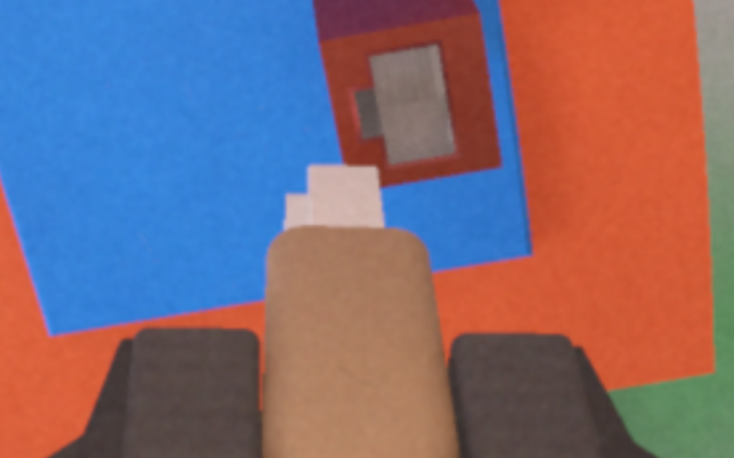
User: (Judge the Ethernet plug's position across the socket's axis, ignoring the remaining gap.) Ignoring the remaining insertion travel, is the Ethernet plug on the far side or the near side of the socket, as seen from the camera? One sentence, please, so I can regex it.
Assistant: It is on the far side.
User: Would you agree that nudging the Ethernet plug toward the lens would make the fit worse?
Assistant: No
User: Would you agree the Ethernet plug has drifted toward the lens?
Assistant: No
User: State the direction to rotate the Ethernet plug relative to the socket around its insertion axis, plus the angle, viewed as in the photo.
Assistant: counterclockwise, 12°
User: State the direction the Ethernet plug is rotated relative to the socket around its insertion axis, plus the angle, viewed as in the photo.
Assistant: clockwise, 12°
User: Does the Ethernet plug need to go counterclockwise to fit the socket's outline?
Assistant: Yes
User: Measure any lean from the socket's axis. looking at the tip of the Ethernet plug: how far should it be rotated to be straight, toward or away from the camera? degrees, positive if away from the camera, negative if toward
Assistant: +2°
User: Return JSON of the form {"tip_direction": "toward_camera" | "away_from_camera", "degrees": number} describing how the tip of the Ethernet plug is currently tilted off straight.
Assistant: {"tip_direction": "toward_camera", "degrees": 2}
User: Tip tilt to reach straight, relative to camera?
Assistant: 2° away from the camera.
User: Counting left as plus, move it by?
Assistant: -9 mm
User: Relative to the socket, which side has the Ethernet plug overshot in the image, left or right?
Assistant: Left
